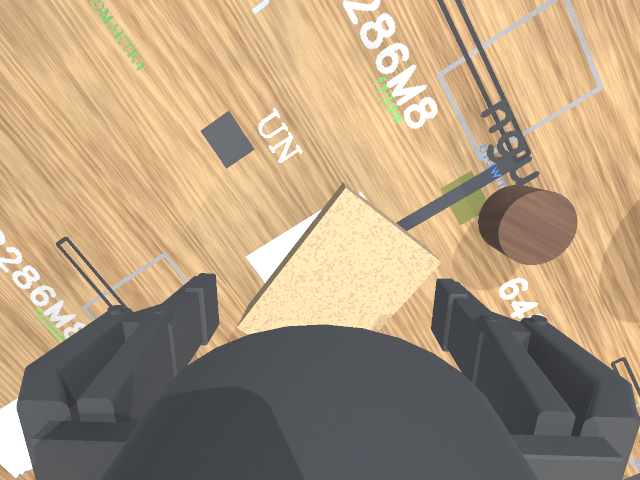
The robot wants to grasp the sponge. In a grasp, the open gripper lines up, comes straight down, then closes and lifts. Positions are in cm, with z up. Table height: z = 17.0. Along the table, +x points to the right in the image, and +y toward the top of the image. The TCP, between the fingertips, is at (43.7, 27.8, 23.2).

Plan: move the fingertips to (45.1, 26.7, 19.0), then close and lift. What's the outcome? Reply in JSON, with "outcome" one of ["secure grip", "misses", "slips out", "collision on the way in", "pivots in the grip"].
{"outcome": "collision on the way in"}

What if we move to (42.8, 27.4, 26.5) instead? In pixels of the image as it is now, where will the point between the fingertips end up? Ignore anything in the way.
(299, 353)

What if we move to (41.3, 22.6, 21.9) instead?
(280, 381)

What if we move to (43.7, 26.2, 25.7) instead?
(324, 369)

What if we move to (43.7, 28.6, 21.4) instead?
(325, 271)
